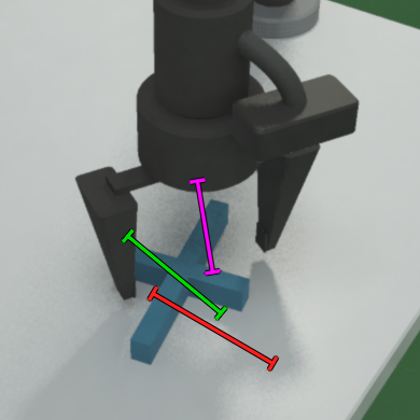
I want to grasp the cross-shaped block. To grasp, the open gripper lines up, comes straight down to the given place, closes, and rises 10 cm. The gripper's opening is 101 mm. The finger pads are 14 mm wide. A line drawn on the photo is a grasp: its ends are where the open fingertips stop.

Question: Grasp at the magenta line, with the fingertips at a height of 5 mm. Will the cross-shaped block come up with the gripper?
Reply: No
